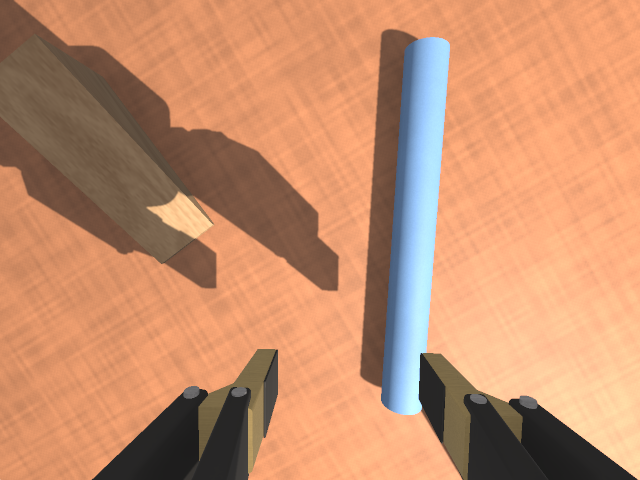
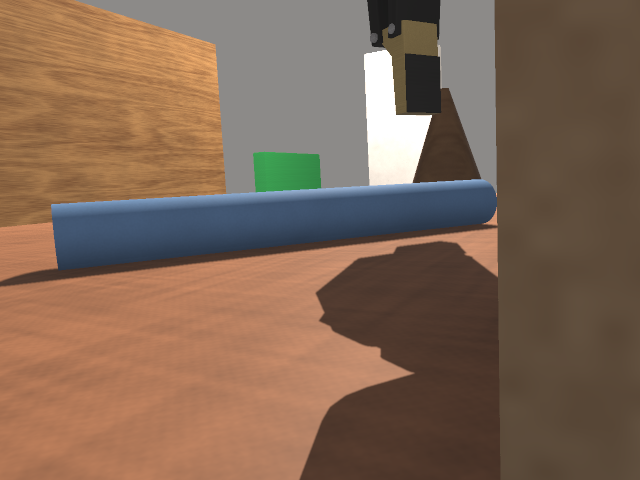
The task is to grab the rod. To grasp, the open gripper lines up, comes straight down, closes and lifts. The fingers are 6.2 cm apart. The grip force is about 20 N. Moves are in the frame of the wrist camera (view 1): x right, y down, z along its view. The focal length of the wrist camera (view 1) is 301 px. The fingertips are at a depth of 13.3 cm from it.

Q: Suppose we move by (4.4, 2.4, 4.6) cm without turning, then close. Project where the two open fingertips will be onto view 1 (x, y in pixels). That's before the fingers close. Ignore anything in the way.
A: (362, 379) and (467, 382)

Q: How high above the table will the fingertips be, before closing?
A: 1.1 cm

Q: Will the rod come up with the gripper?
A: Yes

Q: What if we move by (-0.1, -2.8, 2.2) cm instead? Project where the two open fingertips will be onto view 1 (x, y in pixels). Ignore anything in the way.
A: (282, 300) and (404, 302)

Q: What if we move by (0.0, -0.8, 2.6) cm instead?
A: (284, 336) and (403, 339)

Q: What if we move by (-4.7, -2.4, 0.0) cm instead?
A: (171, 317) and (311, 320)

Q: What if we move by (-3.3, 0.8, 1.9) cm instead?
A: (218, 370) and (341, 373)
